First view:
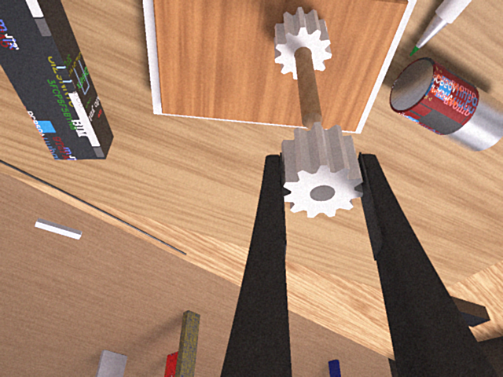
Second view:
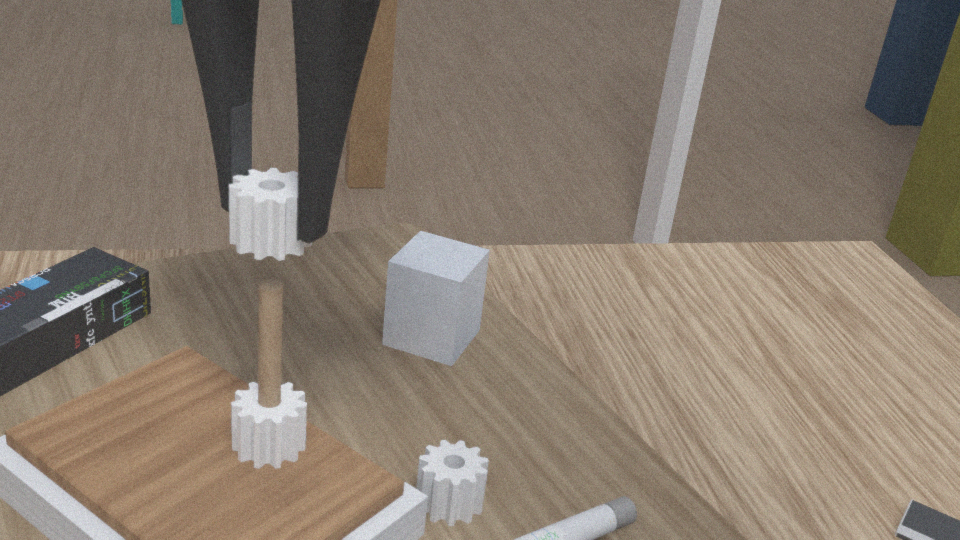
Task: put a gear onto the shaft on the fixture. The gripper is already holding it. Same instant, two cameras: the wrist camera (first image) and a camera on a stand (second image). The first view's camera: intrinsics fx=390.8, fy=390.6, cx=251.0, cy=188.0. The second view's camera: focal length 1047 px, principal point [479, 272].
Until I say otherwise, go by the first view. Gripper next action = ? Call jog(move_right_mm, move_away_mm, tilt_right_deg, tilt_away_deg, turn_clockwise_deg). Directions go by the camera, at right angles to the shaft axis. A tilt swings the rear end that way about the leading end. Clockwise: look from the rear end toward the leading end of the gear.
jog(0.0, 0.0, 0, 0, 0)
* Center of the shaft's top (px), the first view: [312, 120]
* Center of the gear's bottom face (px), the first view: [316, 150]
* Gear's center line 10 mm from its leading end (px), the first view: [319, 171]
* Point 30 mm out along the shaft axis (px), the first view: [320, 181]
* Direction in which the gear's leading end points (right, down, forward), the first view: [0.01, -0.76, 0.65]
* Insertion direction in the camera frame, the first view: [0.01, -0.76, 0.65]
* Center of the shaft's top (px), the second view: [270, 285]
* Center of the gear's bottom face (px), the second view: [271, 241]
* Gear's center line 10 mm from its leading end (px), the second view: [271, 212]
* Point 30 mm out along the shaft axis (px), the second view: [271, 200]
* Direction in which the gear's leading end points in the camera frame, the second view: [-0.11, 0.87, 0.49]
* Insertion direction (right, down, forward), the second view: [-0.11, 0.87, 0.48]
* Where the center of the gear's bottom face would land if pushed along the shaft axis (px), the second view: [270, 285]
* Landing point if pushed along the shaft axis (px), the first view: [312, 120]
